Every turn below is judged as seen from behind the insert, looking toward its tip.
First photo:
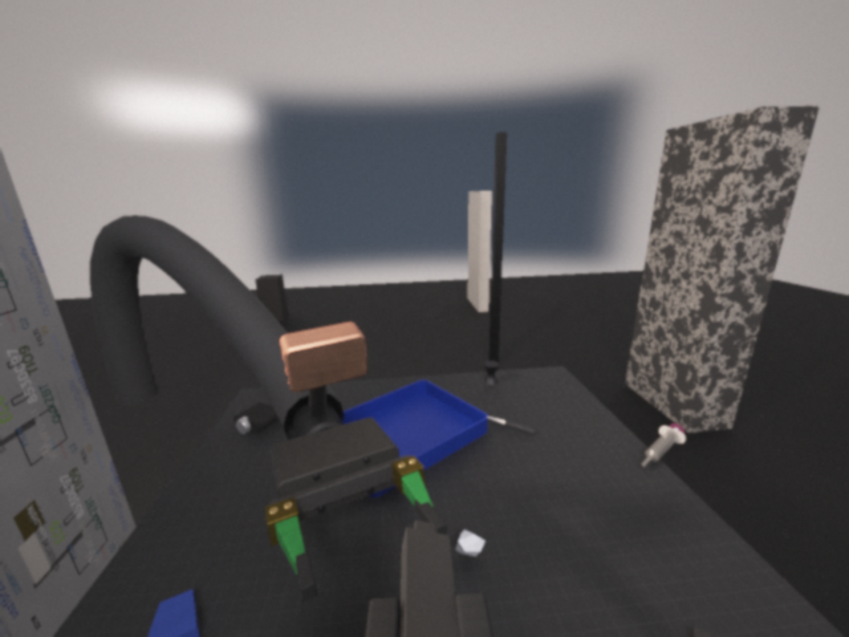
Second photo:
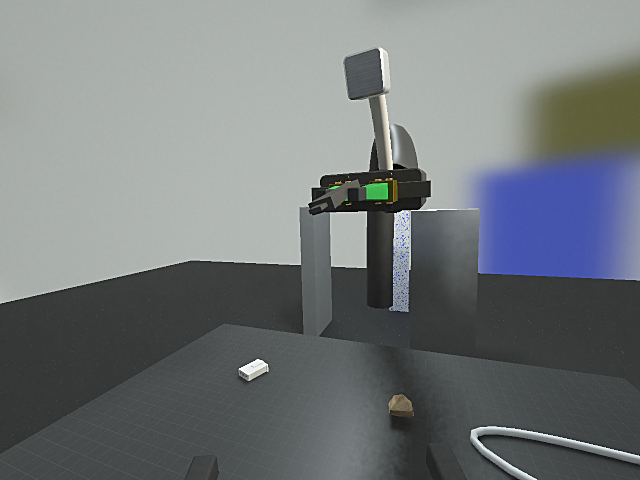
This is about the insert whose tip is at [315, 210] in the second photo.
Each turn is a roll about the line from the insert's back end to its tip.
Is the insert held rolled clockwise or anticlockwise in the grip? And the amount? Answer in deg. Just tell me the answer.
15 degrees clockwise
